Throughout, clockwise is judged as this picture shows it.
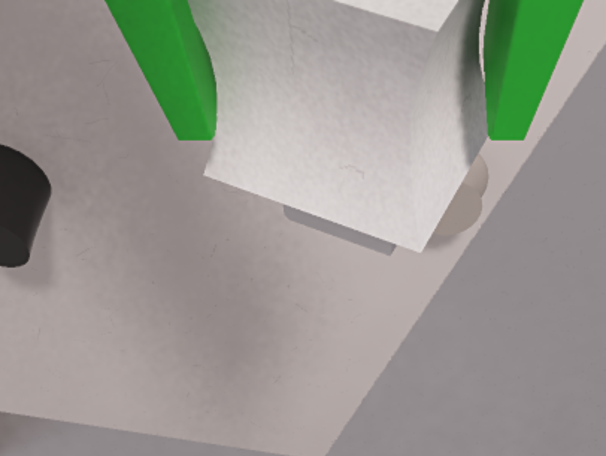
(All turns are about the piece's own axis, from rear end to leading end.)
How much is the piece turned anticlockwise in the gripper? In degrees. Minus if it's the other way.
-25
